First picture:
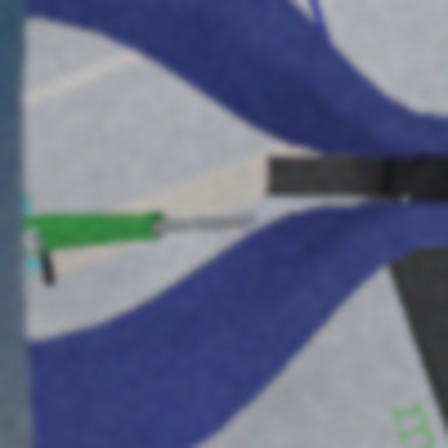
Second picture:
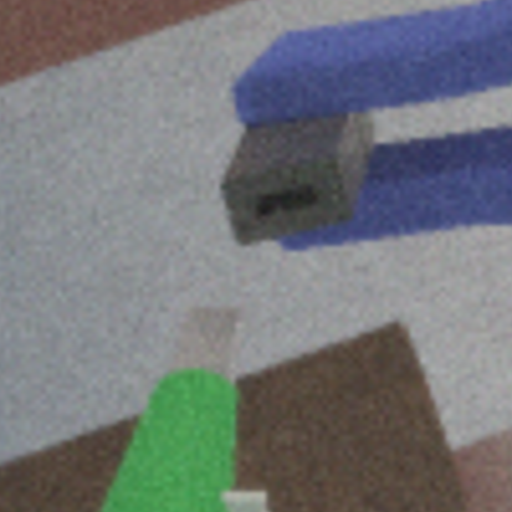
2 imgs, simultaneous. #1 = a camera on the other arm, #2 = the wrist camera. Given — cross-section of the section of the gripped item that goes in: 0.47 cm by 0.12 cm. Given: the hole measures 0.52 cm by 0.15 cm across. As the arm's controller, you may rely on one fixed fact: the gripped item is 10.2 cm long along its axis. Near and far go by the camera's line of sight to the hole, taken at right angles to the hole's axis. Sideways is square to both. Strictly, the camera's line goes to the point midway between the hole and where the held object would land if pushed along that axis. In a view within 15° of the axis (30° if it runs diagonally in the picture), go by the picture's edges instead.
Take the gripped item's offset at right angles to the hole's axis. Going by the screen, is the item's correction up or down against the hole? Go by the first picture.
The correction is up on the screen.
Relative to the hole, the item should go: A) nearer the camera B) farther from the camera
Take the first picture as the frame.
A
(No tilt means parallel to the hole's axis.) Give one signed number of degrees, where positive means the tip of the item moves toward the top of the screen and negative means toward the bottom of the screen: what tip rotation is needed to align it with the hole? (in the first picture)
-5
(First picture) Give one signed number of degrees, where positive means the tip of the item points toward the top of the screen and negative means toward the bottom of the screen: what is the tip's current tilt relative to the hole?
5
